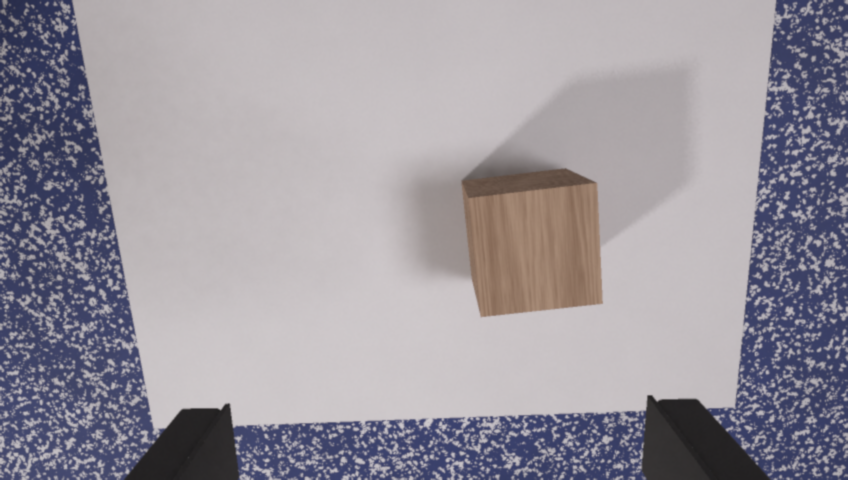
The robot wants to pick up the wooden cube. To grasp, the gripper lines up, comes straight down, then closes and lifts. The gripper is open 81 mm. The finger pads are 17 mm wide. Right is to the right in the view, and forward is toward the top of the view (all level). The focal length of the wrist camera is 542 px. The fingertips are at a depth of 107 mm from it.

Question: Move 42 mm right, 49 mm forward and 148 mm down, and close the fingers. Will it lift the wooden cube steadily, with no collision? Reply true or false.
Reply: false

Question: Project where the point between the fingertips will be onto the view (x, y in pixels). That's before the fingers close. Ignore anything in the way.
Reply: (530, 140)

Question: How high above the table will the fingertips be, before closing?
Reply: 21 mm
